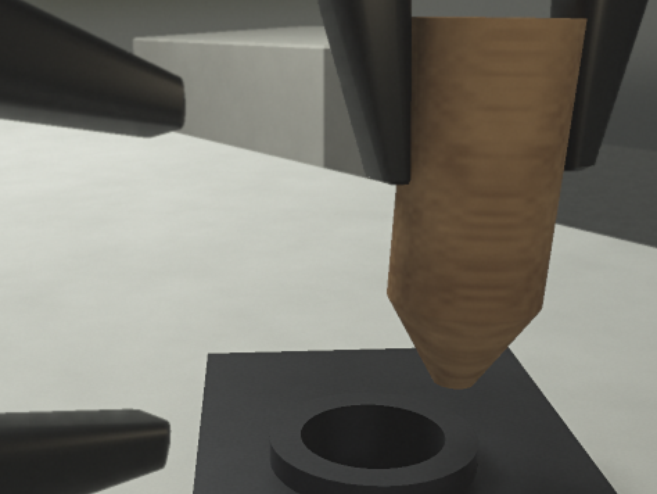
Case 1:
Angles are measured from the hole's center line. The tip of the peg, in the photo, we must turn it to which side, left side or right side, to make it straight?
right
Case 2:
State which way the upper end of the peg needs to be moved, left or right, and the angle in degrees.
Left, 3 degrees
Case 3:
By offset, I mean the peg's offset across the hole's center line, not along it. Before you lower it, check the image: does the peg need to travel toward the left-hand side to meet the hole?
Yes
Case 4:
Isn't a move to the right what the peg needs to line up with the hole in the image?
No
